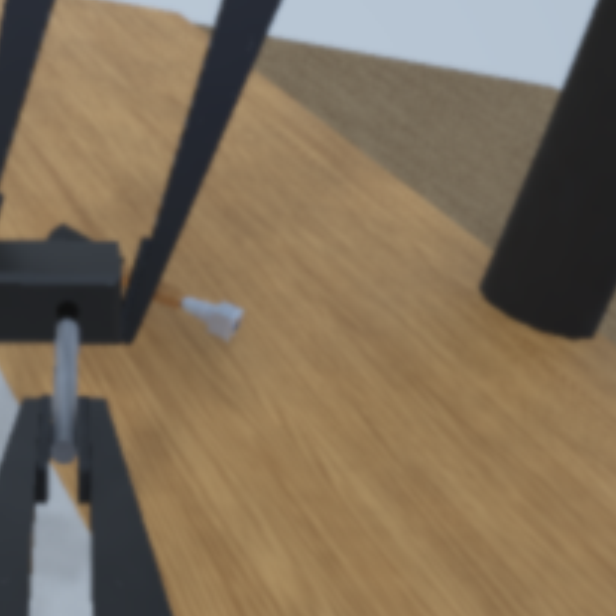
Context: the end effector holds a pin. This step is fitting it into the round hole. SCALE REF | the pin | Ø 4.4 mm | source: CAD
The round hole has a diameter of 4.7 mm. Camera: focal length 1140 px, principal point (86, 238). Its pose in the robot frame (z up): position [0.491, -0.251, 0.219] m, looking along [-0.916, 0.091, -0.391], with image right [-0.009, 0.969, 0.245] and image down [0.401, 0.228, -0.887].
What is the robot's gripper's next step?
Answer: It's lined up and straight, so guide it straight in.
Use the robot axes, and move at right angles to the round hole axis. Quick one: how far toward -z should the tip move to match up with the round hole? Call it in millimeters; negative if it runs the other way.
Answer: 0
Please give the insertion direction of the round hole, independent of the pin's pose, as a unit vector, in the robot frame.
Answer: [-1.00, 0.00, -0.07]
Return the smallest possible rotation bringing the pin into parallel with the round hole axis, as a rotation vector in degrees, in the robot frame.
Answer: [0, 0, 0]
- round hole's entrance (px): (67, 311)
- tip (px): (67, 329)
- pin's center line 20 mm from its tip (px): (65, 375)
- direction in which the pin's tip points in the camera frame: [0.00, -0.33, 0.94]
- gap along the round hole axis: 9 mm
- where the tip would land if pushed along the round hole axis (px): (67, 311)
